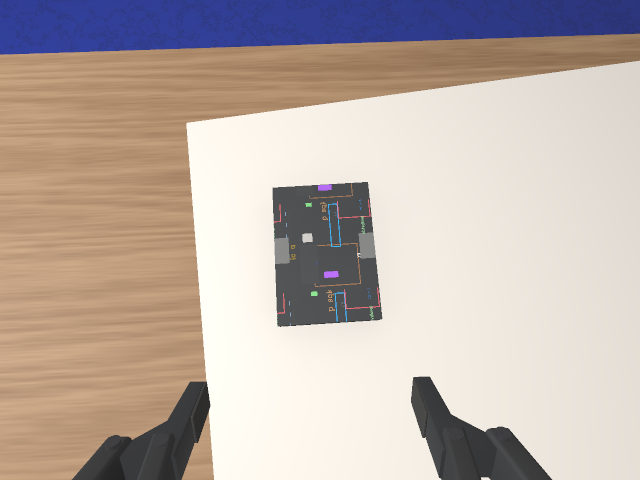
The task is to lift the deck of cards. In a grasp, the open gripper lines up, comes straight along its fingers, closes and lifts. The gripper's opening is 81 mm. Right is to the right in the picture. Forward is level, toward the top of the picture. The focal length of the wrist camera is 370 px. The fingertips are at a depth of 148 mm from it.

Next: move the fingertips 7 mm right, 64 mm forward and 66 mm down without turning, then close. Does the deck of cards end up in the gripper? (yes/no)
no
